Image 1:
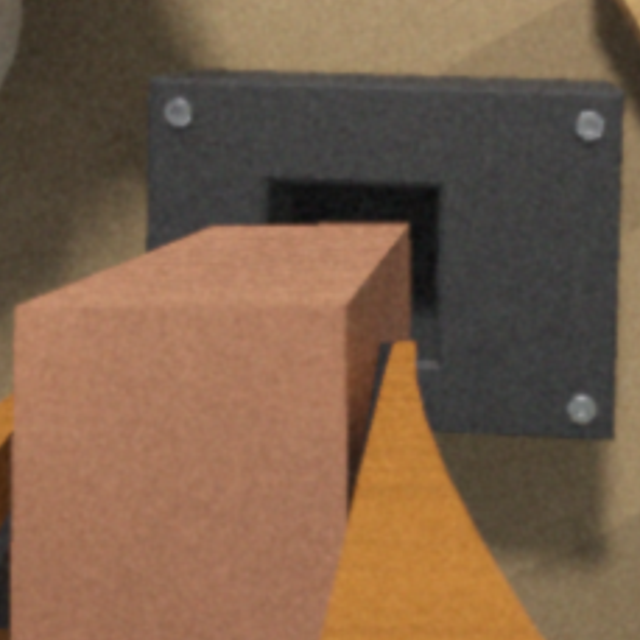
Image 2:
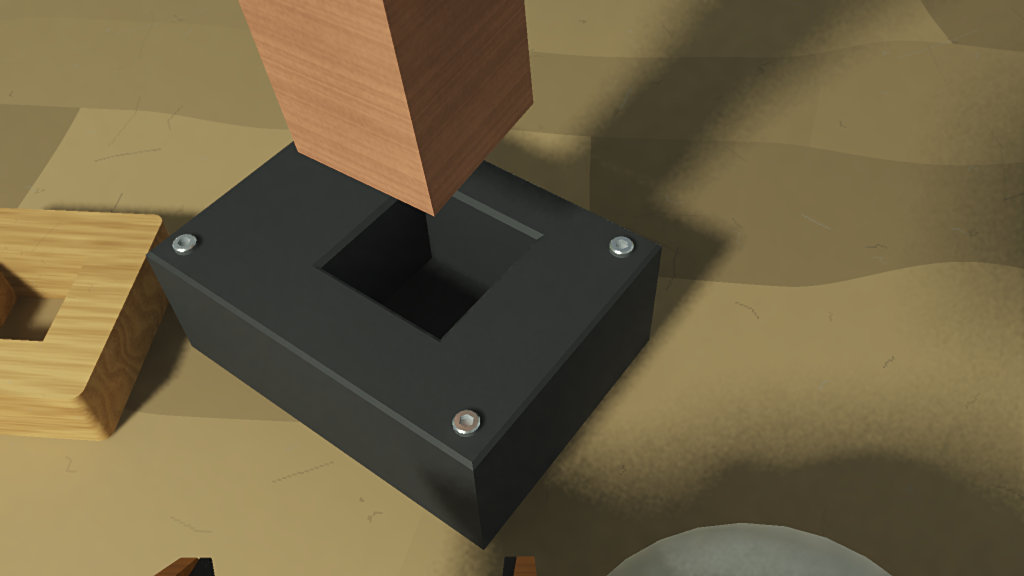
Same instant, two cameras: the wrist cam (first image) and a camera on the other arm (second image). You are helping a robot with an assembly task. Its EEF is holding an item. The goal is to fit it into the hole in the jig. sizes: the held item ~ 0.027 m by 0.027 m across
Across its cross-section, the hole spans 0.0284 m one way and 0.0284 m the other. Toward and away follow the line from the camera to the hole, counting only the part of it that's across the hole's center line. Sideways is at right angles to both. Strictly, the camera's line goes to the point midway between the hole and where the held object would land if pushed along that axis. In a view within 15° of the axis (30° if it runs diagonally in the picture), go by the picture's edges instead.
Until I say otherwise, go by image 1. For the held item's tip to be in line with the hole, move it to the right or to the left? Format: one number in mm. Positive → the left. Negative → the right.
-1
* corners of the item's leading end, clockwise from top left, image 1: (212, 226), (408, 224), (411, 428), (212, 427)
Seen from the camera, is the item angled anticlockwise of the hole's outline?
Yes
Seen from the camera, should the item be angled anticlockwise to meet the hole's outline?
No
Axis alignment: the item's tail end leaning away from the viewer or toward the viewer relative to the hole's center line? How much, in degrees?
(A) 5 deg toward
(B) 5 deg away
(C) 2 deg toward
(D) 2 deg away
A
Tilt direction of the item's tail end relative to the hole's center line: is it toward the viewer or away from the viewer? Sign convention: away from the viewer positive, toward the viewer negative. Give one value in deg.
-5
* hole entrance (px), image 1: (350, 272)
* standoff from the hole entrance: 30 mm
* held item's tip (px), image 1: (310, 326)
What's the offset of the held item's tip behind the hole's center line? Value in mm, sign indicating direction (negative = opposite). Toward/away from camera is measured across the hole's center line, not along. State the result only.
1
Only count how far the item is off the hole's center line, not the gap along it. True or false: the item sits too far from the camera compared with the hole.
True
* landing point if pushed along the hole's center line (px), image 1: (342, 273)
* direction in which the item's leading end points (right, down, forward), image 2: [0.08, 0.58, 0.81]
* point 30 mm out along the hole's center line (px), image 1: (319, 326)
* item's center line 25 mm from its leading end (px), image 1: (271, 371)
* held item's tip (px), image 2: (416, 127)
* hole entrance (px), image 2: (429, 250)
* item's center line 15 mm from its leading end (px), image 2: (398, 52)
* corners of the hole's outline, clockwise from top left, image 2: (319, 264), (419, 176), (536, 235), (439, 336)
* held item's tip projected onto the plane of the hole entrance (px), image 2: (434, 252)
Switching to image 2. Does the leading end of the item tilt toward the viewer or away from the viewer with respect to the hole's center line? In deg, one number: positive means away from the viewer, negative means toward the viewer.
4
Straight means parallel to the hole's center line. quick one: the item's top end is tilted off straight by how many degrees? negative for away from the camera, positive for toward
+4°
